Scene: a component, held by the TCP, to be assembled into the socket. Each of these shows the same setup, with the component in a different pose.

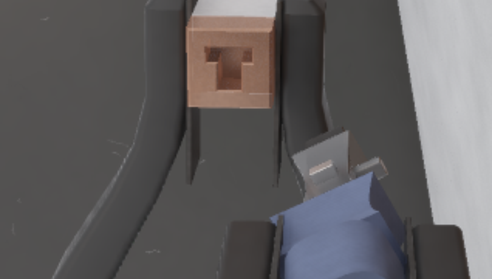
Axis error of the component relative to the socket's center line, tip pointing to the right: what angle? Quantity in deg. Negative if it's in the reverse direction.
-5
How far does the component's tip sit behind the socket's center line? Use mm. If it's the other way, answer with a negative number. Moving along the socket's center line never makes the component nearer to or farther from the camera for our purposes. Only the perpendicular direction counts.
9.4
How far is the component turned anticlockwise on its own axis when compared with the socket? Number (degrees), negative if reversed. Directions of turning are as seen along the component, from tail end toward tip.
27
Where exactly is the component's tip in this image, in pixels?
(332, 147)

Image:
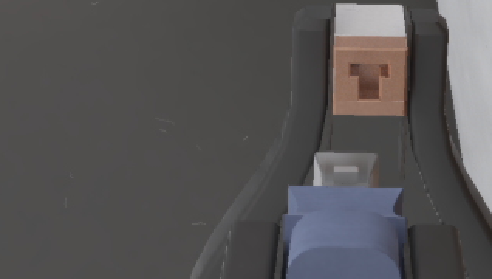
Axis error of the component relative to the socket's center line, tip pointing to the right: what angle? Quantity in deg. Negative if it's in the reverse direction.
0
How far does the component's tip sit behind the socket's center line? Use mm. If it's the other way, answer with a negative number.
2.0
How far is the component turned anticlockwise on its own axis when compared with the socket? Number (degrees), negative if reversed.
0
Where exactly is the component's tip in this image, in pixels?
(346, 169)

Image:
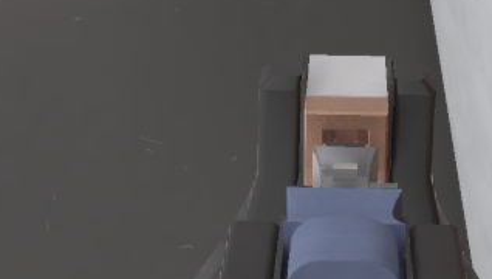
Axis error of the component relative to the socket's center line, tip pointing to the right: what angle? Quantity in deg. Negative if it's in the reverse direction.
0
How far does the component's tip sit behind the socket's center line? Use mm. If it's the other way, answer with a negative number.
0.0
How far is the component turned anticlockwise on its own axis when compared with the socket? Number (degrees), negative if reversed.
0
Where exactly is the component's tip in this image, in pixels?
(345, 159)

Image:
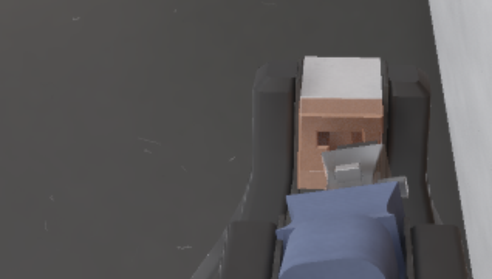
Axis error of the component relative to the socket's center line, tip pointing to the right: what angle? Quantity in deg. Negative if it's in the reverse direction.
5
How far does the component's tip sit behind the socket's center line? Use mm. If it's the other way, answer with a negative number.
0.1
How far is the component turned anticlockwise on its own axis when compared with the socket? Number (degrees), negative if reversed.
12
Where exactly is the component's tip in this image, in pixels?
(361, 160)

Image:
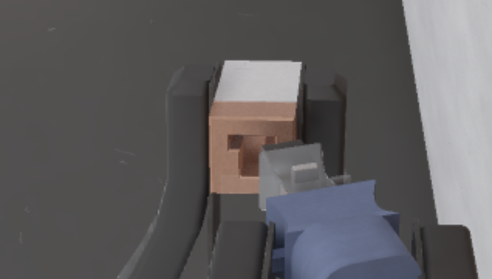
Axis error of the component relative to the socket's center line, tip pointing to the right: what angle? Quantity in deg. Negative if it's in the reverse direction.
-20
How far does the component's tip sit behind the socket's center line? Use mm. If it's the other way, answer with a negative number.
-0.9
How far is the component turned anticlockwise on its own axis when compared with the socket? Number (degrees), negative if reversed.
0
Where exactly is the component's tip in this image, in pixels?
(280, 159)

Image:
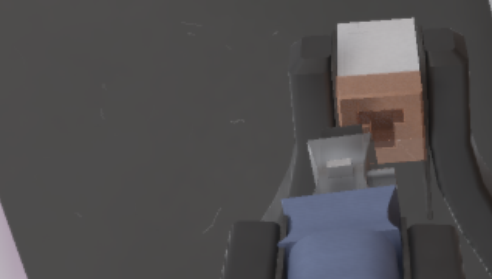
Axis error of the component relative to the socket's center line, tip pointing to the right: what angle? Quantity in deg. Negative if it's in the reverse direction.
0
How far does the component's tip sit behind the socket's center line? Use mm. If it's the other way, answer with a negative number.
0.1
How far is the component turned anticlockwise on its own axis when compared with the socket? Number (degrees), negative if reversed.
4
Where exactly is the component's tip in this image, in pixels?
(344, 142)

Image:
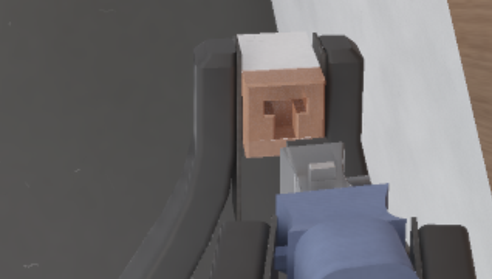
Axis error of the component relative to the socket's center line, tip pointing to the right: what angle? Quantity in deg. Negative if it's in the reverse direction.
-2
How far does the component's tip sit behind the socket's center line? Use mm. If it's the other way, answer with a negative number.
0.5
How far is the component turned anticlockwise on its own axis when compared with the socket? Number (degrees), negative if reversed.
0
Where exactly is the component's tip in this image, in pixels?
(305, 155)

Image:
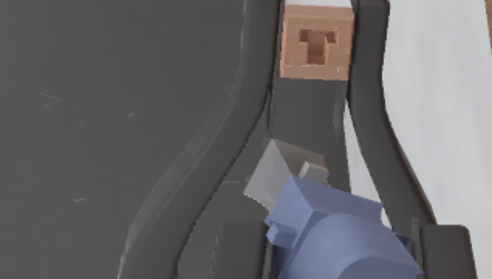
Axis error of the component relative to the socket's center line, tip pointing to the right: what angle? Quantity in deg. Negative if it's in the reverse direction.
-16
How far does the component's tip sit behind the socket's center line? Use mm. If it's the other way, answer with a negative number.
-2.3
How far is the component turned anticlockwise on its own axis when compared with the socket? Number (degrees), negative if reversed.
-24
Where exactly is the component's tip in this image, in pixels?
(273, 158)
